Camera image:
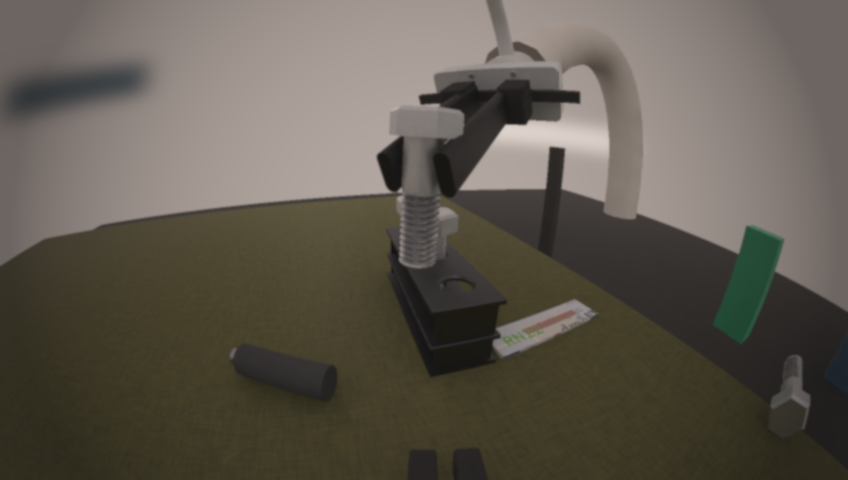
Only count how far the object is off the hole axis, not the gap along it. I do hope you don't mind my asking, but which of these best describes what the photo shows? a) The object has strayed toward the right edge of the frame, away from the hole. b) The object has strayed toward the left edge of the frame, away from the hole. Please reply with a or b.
b

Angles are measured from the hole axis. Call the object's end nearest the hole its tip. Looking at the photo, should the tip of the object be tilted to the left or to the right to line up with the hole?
To the right.

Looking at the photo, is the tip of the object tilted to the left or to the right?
To the left.

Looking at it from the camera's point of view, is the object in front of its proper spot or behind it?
front
